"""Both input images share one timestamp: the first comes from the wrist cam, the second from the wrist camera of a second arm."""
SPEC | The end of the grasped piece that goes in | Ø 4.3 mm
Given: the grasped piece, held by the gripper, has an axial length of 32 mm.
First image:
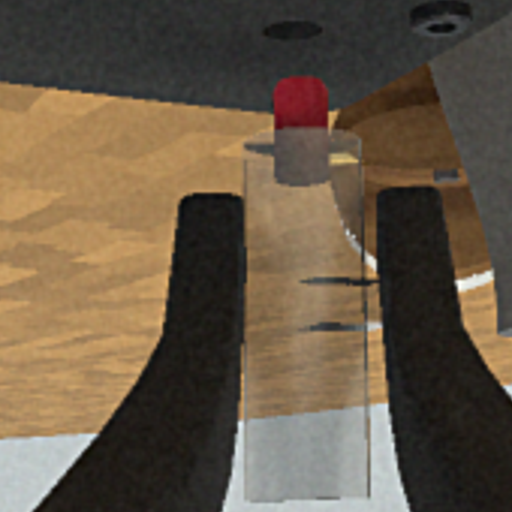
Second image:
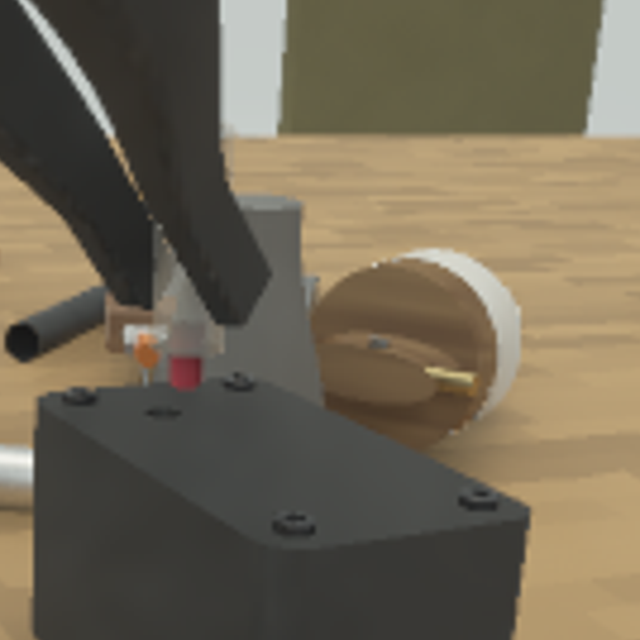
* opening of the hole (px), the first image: x=292, y=30
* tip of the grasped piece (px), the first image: x=300, y=83
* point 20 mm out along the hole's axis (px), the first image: x=299, y=293
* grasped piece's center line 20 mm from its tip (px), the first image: x=305, y=336
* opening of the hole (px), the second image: x=162, y=413
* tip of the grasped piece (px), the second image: x=184, y=385
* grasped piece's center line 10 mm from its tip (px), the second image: x=188, y=308
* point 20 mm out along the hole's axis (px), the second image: x=169, y=253
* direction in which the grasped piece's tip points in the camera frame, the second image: [-0.05, 0.92, 0.39]
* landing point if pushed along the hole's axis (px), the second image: x=183, y=404
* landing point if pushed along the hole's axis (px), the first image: x=299, y=52

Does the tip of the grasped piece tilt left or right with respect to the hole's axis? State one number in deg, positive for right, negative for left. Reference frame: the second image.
0

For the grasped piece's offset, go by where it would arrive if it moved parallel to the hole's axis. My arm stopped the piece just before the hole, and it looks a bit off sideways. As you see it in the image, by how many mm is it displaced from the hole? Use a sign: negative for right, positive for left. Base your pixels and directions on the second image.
-2.7 mm

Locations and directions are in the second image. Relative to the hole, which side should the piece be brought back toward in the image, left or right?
Left

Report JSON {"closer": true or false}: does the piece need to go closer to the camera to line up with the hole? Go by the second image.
{"closer": true}
